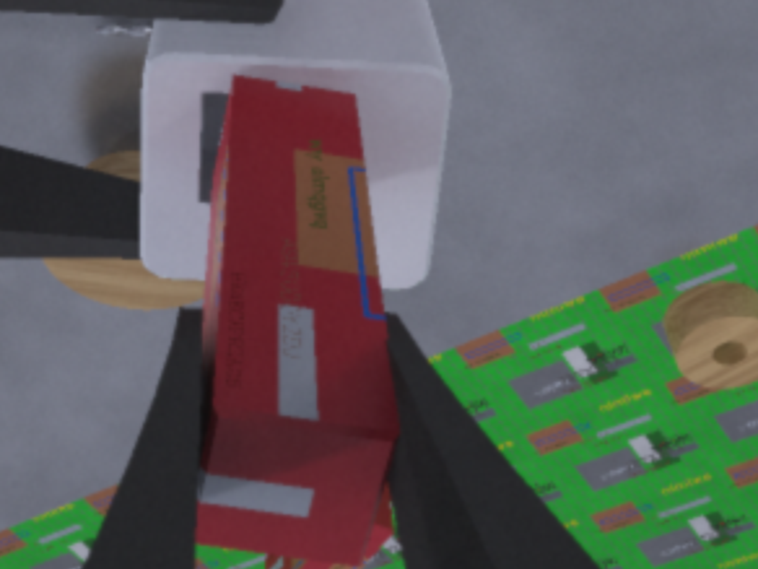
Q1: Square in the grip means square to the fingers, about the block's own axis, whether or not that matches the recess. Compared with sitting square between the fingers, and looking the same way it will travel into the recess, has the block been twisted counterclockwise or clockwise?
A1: clockwise

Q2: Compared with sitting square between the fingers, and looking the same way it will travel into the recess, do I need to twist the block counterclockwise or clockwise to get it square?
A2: counterclockwise

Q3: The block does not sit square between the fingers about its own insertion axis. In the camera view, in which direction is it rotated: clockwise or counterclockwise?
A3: Clockwise

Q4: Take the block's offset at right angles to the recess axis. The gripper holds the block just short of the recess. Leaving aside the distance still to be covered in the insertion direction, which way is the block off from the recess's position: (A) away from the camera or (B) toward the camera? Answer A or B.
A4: B

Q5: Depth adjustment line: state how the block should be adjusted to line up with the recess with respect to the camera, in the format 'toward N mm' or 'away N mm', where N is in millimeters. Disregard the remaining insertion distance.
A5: away 3.6 mm

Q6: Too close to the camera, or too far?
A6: Too close.

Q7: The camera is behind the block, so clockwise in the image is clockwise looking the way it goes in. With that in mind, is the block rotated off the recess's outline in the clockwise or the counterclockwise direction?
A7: It's rotated off in the clockwise direction.

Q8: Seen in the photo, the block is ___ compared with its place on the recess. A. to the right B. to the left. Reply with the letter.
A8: A

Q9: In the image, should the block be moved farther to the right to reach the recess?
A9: No
